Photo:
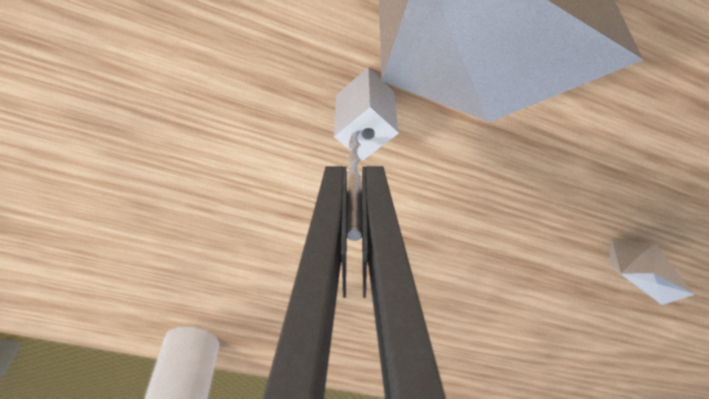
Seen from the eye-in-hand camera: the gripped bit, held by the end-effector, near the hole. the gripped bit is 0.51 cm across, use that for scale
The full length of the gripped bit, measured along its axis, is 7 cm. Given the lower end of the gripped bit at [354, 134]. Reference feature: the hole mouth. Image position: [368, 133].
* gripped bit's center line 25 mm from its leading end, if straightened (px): [354, 172]
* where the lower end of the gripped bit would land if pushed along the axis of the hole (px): [354, 133]
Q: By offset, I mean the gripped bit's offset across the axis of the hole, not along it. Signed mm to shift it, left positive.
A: -6 mm
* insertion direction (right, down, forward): [0.00, -0.69, 0.73]
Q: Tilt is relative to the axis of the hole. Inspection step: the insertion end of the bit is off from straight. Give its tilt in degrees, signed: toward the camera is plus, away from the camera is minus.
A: -10°
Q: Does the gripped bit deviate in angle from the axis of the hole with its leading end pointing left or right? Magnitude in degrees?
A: 0°
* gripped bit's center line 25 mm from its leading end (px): [354, 162]
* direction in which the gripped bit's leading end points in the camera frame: [0.00, -0.55, 0.83]
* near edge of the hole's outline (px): [368, 128]
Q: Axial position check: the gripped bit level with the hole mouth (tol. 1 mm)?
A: yes
